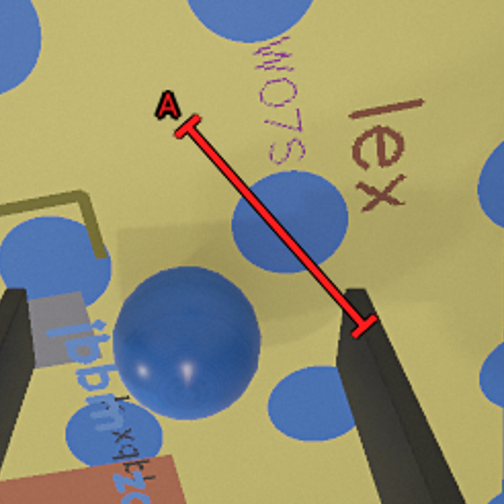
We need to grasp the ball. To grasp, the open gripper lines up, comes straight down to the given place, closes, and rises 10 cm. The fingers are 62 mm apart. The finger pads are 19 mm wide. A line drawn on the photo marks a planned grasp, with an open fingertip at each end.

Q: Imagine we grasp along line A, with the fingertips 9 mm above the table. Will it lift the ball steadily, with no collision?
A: No.
